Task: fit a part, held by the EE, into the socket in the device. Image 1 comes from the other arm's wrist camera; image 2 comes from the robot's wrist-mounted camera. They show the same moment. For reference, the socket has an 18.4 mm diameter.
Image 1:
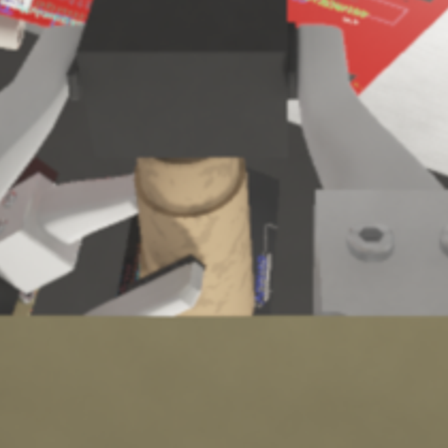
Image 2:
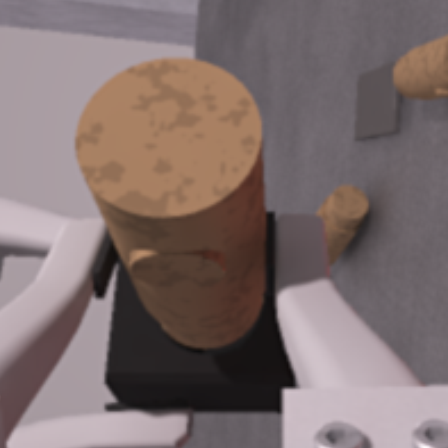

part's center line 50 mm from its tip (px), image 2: (171, 144)
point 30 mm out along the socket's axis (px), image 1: (208, 200)
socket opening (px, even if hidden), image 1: (199, 82)
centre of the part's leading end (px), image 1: (185, 127)
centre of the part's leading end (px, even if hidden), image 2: (208, 297)
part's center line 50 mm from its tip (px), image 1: (202, 295)
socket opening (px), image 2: (210, 303)
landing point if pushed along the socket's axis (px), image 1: (180, 79)
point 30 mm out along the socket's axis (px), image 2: (193, 233)
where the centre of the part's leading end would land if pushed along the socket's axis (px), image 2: (214, 320)
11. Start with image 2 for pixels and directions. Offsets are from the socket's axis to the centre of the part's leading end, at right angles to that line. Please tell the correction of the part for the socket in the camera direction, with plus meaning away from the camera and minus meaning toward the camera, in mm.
+3 mm
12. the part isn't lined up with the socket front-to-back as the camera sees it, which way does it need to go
back, away from the camera
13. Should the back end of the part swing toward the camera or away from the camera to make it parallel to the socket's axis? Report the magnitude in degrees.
0 degrees
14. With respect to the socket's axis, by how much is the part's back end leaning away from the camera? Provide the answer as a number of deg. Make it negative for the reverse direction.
0
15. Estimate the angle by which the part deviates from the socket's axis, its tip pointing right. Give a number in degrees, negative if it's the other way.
0
